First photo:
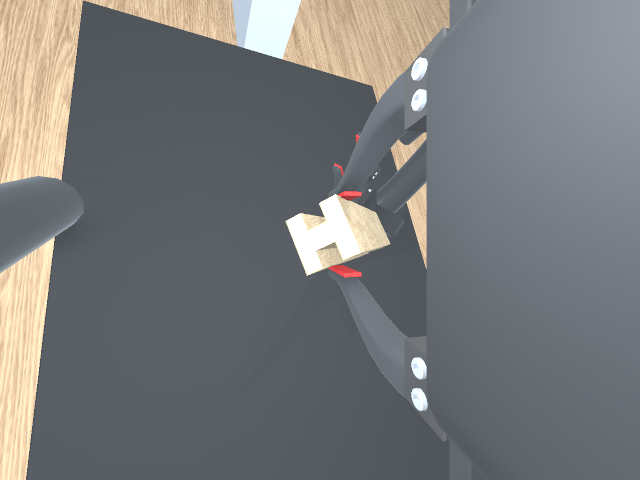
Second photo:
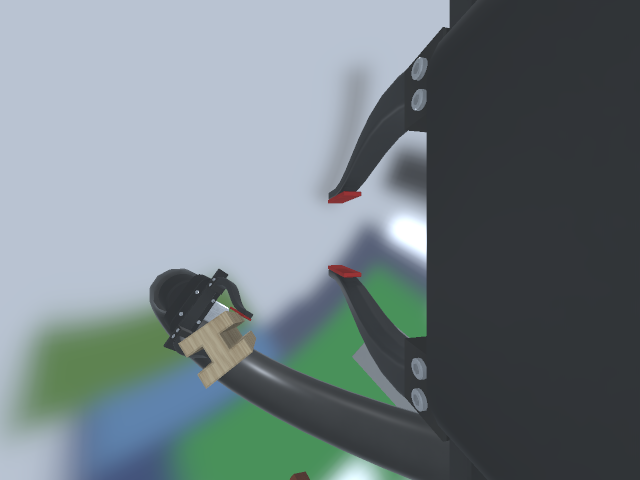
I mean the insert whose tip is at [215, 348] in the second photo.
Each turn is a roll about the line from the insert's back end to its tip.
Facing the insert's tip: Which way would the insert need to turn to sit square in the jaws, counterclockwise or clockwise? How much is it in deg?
counterclockwise, 24°
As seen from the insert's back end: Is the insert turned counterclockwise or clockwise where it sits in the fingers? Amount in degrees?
counterclockwise, 24°
